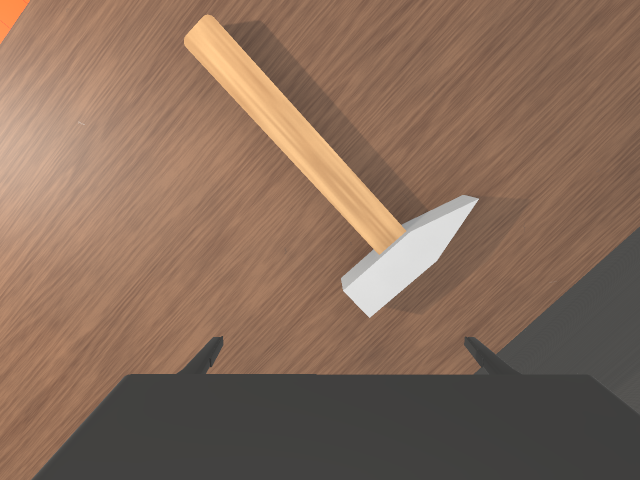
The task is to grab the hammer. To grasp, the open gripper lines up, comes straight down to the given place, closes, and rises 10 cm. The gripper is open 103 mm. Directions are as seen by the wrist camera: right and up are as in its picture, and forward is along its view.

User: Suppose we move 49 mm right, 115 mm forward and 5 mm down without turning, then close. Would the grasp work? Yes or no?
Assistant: No
